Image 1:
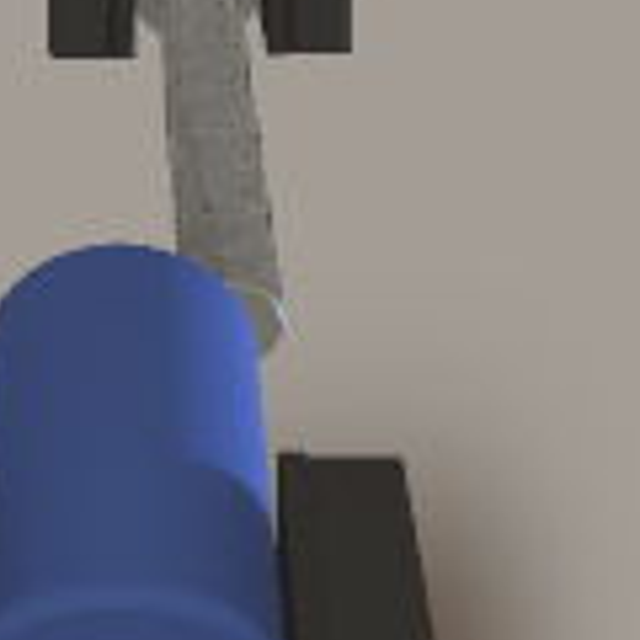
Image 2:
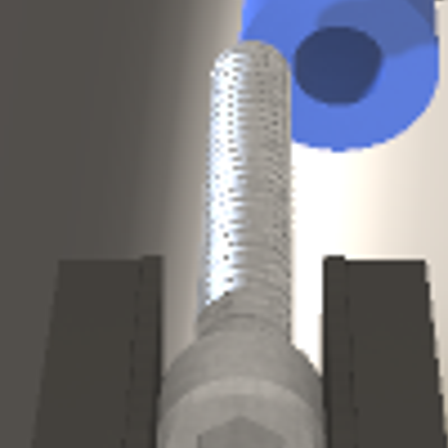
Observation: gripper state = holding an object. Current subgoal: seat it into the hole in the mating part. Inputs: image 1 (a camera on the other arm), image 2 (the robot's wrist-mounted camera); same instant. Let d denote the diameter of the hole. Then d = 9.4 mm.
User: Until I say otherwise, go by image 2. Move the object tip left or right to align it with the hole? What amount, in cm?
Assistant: 0.9 cm right
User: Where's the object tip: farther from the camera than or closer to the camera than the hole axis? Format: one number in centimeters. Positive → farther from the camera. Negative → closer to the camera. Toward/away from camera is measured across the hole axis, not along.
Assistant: -0.1
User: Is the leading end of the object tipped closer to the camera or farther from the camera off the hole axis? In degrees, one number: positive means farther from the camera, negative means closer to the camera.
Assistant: +4
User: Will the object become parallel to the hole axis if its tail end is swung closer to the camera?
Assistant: No
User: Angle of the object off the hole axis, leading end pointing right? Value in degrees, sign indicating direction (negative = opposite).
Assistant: -2
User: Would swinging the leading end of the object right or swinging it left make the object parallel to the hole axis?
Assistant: Right
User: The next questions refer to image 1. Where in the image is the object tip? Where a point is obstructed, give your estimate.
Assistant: (234, 327)
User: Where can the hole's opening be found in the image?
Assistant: (119, 362)
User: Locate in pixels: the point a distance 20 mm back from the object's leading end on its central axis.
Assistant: (217, 169)
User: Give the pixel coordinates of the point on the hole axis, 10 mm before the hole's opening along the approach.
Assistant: (119, 283)
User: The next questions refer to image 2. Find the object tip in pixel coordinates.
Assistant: (252, 74)
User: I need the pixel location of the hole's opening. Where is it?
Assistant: (338, 66)
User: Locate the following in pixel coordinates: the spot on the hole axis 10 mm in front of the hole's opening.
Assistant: (338, 123)
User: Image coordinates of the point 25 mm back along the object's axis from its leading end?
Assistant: (247, 217)
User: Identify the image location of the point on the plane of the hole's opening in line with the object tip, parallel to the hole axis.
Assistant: (253, 56)
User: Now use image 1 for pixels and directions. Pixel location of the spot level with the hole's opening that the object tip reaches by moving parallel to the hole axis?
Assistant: (236, 352)
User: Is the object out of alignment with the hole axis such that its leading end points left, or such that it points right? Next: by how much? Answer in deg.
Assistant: 1° right
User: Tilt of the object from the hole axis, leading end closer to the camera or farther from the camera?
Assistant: Farther
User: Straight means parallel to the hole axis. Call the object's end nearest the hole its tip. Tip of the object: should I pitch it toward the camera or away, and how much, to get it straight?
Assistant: Toward, 4°
